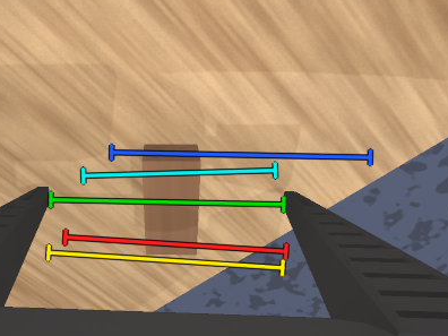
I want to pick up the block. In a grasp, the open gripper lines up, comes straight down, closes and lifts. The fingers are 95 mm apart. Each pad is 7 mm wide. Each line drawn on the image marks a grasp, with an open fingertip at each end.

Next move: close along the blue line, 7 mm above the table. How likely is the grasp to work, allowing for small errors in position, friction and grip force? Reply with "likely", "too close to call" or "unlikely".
unlikely
